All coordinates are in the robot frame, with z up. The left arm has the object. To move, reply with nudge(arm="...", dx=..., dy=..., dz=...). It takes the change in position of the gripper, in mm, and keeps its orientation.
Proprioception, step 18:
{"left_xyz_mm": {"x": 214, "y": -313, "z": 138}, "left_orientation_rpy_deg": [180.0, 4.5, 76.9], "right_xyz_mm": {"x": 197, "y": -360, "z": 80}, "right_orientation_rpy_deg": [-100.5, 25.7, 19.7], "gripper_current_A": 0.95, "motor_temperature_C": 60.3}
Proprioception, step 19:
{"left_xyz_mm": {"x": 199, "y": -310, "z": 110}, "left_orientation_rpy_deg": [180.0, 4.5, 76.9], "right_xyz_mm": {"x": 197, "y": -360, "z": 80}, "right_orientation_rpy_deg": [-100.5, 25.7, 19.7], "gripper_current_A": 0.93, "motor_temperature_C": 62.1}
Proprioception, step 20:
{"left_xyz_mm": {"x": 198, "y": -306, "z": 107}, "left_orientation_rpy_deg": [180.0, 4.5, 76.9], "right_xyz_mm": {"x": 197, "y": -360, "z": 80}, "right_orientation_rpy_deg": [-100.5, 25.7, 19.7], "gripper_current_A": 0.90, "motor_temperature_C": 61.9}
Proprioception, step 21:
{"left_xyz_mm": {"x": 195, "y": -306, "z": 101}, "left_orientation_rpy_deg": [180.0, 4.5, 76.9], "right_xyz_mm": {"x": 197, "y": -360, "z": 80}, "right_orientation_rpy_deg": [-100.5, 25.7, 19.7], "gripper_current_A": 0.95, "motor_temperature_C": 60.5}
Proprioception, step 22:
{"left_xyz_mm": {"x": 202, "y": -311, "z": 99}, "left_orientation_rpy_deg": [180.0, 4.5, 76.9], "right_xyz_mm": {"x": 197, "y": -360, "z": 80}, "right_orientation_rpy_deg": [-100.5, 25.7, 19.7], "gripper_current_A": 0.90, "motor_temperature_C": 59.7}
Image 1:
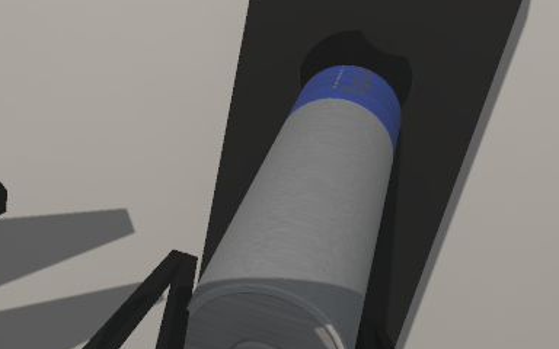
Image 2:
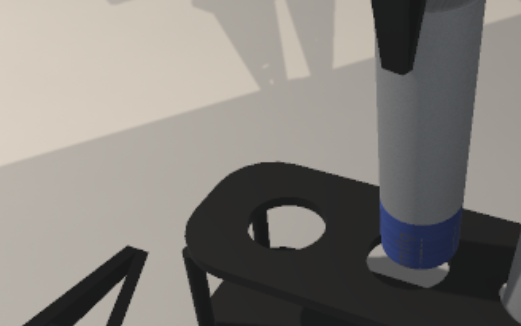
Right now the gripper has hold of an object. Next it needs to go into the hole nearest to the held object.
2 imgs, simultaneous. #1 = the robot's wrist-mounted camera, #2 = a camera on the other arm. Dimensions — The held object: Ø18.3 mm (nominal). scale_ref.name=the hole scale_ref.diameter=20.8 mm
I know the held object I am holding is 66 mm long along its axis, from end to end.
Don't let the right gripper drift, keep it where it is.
nudge(arm="right", dx=0, dy=0, dz=0)
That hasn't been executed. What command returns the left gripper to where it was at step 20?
nudge(arm="left", dx=-4, dy=5, dz=8)
